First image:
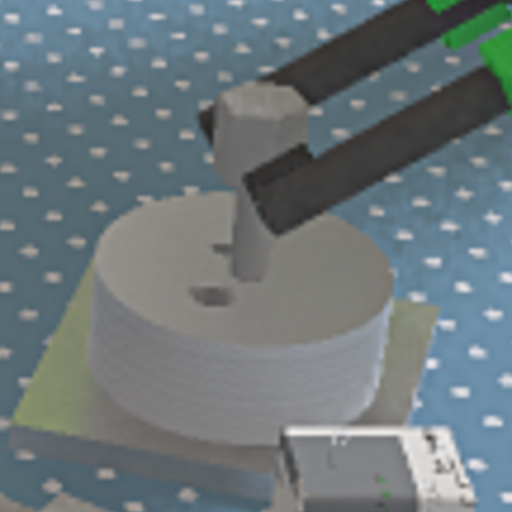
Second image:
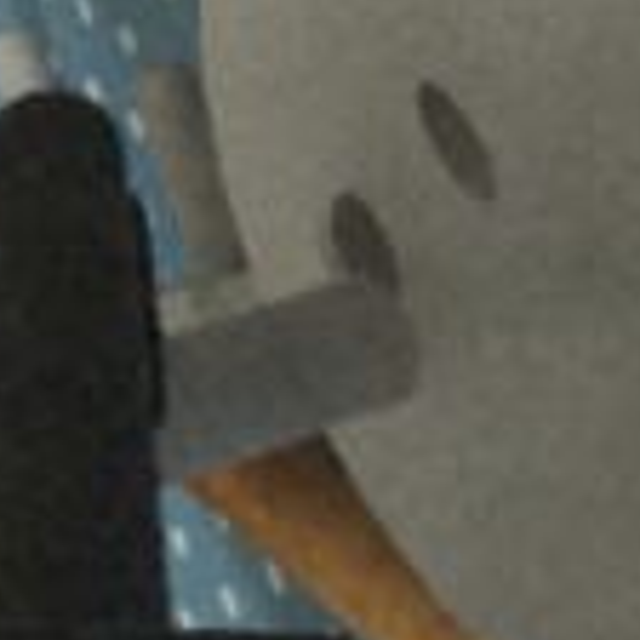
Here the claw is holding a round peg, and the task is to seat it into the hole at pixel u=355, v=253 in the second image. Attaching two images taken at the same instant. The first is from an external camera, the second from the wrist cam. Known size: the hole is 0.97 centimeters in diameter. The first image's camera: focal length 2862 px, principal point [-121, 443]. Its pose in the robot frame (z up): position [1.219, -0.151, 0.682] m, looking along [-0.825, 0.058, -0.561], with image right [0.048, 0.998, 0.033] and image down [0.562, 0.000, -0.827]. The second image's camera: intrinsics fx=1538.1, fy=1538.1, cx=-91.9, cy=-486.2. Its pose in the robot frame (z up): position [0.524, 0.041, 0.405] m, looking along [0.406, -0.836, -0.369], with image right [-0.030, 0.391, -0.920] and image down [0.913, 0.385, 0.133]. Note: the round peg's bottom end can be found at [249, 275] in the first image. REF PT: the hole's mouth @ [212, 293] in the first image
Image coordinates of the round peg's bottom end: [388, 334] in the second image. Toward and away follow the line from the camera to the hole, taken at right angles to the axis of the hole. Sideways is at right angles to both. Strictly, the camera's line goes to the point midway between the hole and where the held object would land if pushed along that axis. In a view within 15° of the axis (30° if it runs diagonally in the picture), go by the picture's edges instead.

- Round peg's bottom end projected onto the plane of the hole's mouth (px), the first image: [247, 289]
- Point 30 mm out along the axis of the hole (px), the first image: [225, 183]
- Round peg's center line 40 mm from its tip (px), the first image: [261, 122]
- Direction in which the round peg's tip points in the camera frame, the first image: [0.00, 0.85, 0.52]
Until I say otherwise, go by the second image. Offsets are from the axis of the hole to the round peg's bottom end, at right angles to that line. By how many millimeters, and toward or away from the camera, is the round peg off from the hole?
6.3 mm toward the camera.
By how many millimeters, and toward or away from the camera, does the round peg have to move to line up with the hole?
6.3 mm away from the camera.
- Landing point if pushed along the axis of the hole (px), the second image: [426, 318]
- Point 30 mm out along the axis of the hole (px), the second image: [51, 369]
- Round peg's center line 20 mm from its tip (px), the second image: [176, 405]
